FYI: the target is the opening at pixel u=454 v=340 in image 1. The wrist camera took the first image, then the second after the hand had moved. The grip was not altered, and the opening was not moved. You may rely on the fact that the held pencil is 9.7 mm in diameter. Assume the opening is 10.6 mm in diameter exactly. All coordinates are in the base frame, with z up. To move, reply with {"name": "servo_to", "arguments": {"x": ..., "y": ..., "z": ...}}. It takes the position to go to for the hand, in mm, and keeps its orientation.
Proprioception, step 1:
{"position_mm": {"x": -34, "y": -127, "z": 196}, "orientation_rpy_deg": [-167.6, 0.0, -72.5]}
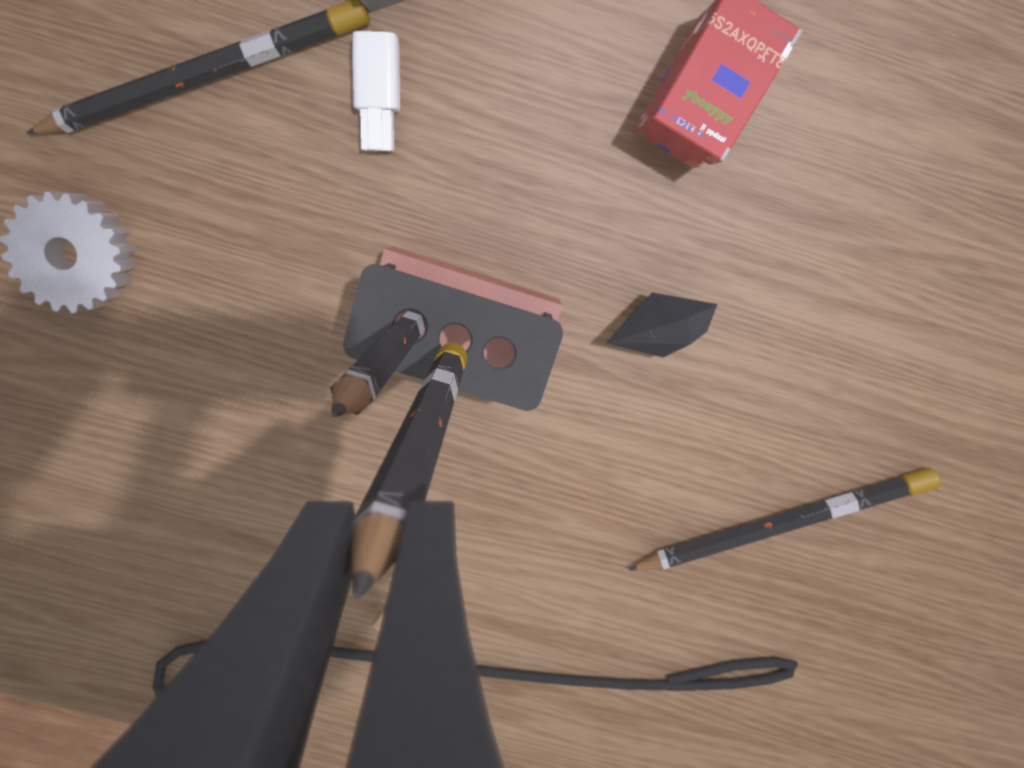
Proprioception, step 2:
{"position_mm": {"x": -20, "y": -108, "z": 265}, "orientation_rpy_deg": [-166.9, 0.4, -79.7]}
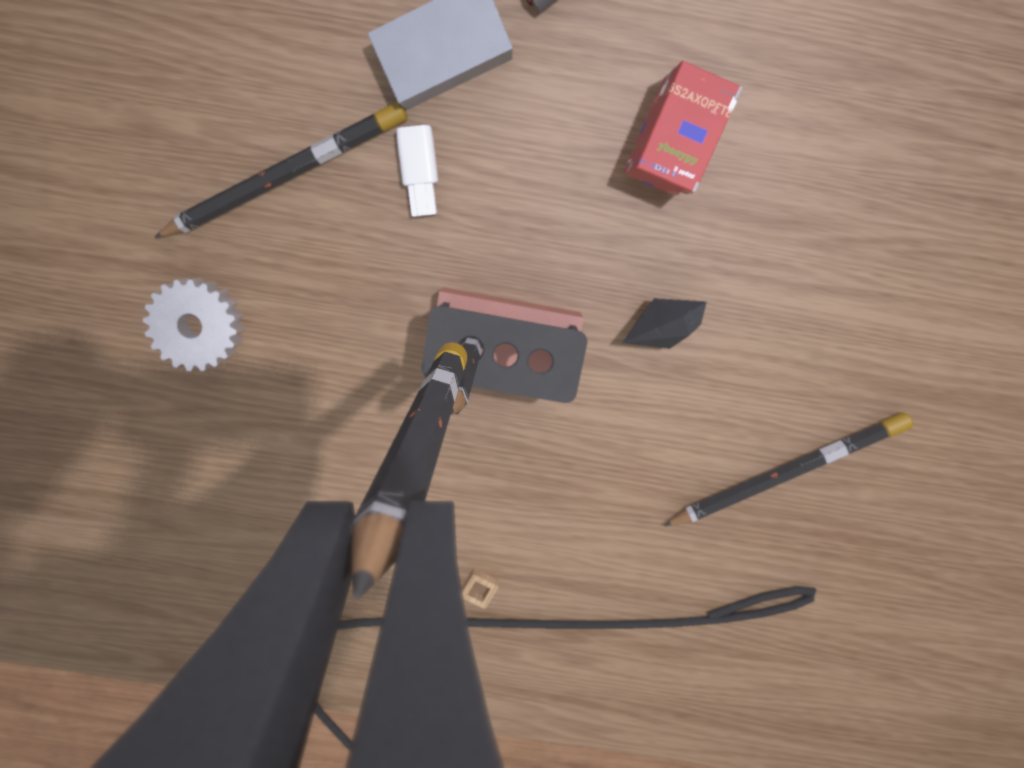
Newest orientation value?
[-166.9, 0.4, -79.7]

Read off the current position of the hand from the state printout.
{"x": -20, "y": -108, "z": 265}
